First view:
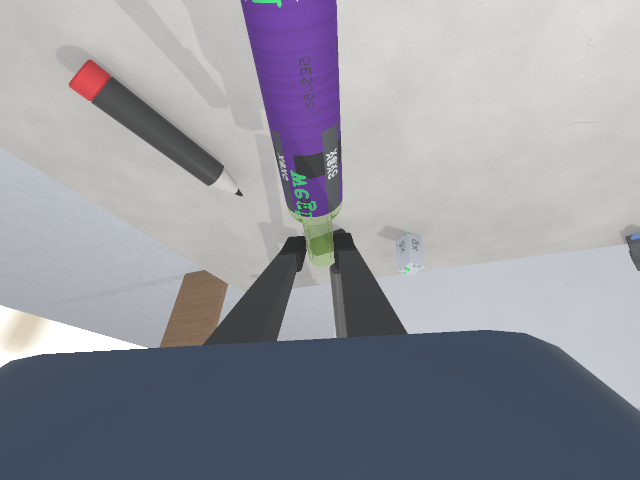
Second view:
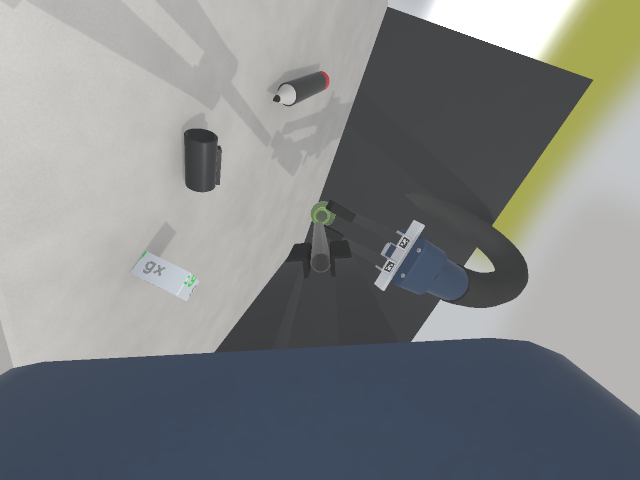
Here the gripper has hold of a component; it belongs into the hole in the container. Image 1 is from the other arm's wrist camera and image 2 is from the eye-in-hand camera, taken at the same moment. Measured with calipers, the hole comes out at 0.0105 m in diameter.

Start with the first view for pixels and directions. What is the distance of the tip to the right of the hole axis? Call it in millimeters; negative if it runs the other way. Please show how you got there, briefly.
Tip at (337, 268), hole at (321, 256)
Gap along the axis ≈ 9.2 mm
Pushed straight in, it lands at (336, 259)
Its miss has a component of 14.5 px to the right
Scale that way ≈ 1.8 px/mm
Offset = 14.5 / 1.8 = 8.1 mm
Answer: 8.1

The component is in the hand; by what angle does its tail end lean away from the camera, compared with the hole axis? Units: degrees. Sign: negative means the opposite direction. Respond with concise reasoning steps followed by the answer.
Tip at (337, 268)
50 mm back along its center line: (340, 312)
If it were straight, that would be at (339, 308)
The difference has a component of 3.6 px nearer to the camera
At about 1.31 px/mm, that's 3.6 / 1.31 = 2.7 mm
Its tail end leans asin(2.7 / 50) = 3° that way, so its tip points further from the camera
Answer: -3
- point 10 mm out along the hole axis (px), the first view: (323, 266)
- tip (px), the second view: (318, 226)
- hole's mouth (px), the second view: (321, 216)
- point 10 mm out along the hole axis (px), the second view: (321, 216)
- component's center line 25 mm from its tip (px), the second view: (319, 230)
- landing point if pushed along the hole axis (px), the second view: (319, 225)
